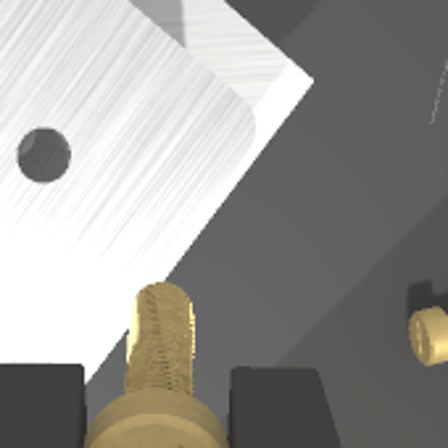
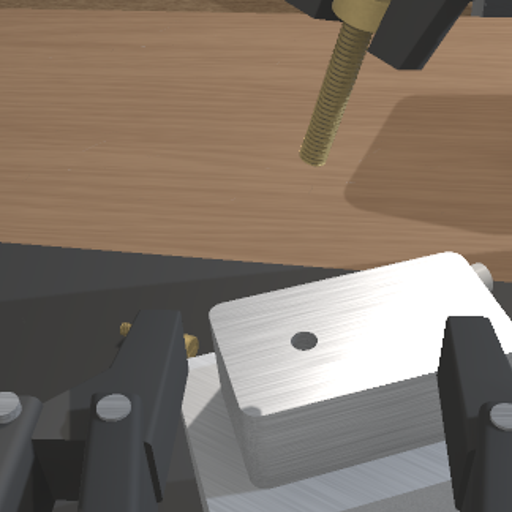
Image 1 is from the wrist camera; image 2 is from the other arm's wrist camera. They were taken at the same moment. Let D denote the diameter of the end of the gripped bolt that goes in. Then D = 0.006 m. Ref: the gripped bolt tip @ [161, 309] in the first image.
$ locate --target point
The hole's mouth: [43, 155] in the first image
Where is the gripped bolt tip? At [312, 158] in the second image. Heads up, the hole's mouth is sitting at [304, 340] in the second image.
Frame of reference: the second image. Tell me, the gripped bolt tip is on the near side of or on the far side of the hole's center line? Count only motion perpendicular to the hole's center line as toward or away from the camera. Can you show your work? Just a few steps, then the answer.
The second image: tip at [312, 158], hole at [304, 340]
The first image: tip at [161, 309], hole at [43, 155]
Let g be the gap along the axis, d the offset away from the second image's camera, and s the offset to the right in the second image
s ≈ 3.2 mm
In the second image it looks 37.6 mm out along the axis: 0.72 g + 0.7 d - 0.01 s = 37.6
In the first image it looks 17.2 mm out along the axis: 0.24 g + 0.91 d - 0.33 s = 17.2
Solving: g = 44.1 mm, d = 8.4 mm
Final answer: far side
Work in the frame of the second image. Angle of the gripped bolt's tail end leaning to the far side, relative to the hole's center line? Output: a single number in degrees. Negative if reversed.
-3
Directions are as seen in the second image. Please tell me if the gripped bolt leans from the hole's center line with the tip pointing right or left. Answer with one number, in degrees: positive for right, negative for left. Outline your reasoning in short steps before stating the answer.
Tip at [312, 158]
30 mm back along its center line: [361, 18]
If it were straight, that would be at [308, 8]
The difference has a component of 52.6 px right
At about 5.62 px/mm, that's 52.6 / 5.62 = 9.4 mm
Its tail end leans asin(9.4 / 30) = 18° that way, so its tip points left
Final answer: -18
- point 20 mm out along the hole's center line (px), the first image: [82, 181]
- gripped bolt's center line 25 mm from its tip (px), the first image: [157, 424]
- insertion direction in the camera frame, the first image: [-0.26, -0.34, 0.91]
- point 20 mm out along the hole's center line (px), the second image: [301, 276]
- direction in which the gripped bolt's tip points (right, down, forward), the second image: [-0.28, 0.62, 0.73]
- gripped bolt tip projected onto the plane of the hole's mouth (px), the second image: [316, 318]
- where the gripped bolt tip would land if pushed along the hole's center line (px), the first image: [60, 224]
